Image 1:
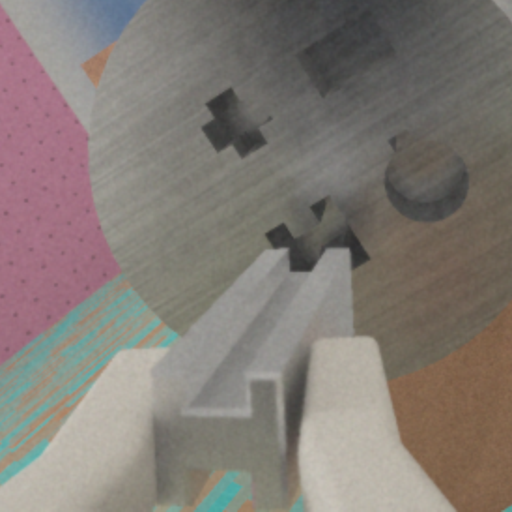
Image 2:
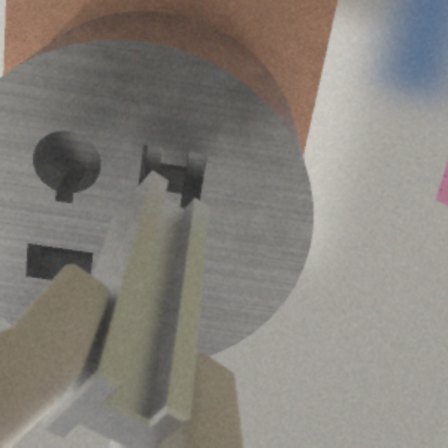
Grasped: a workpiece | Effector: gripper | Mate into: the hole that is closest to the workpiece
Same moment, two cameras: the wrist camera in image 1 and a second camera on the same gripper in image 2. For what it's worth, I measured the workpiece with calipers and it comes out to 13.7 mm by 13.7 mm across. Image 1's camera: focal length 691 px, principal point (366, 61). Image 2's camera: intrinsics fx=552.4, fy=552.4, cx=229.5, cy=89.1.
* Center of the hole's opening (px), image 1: (317, 246)
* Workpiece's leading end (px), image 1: (310, 290)
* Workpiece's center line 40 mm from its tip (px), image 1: (228, 424)
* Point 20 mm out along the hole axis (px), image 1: (301, 297)
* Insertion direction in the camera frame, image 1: [0.05, -0.13, 0.99]
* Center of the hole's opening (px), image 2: (171, 178)
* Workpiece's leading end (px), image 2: (161, 209)
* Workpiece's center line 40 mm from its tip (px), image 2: (119, 401)
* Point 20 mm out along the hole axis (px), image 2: (159, 227)
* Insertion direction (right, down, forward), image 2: [0.02, -0.31, 0.95]
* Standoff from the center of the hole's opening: 15.7 mm
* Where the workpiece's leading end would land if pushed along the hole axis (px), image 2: (171, 173)
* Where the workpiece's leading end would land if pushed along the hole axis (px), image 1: (321, 251)

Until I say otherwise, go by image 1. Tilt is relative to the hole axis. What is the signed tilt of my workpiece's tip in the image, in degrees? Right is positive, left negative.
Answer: 6.1°

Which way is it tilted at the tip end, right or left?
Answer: right

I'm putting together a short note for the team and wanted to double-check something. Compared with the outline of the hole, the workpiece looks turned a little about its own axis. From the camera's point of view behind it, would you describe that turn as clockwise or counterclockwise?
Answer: Clockwise

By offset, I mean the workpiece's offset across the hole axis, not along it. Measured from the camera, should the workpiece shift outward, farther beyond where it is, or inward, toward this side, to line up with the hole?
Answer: Inward

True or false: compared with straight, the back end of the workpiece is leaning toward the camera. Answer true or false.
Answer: true

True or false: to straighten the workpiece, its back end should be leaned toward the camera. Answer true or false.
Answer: false
